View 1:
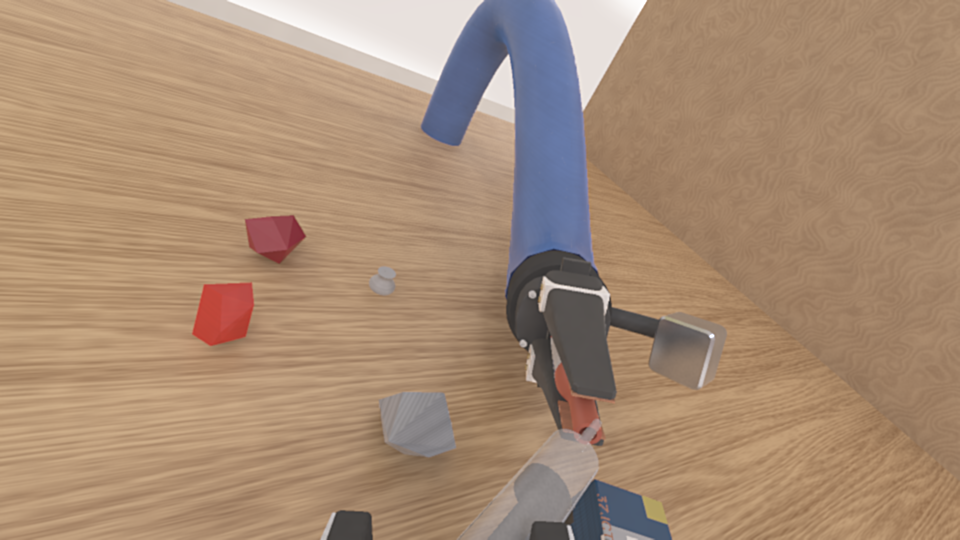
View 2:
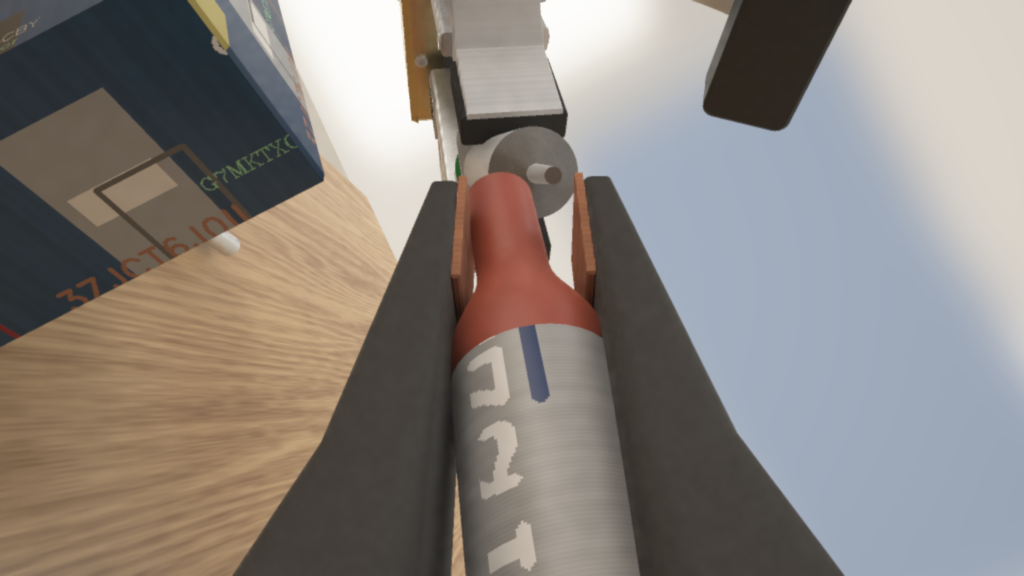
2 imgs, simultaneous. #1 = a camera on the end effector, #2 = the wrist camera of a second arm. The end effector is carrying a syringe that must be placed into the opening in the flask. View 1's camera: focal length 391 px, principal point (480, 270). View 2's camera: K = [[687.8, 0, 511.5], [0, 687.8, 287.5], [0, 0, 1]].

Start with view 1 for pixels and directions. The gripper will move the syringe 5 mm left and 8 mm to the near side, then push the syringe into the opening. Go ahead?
Not yet. That move goes the wrong way. Tilt the syringe's back end 31.2 degrees right and 11.6 degrees to the far side, pivoting on its leading end. Shift the syringe 5 mm left and 8 mm to the far side. Then slide it straight in.
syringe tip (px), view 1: (598, 422)
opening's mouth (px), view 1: (587, 434)
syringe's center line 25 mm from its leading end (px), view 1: (565, 463)
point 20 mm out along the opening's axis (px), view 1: (596, 477)
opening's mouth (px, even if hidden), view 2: (498, 199)
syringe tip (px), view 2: (553, 175)
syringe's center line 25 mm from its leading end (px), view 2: (529, 172)
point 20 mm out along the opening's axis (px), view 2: (485, 134)
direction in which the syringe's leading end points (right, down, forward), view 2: [0.13, 0.18, -0.97]
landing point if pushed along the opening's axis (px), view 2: (557, 188)
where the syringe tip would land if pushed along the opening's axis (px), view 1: (596, 415)
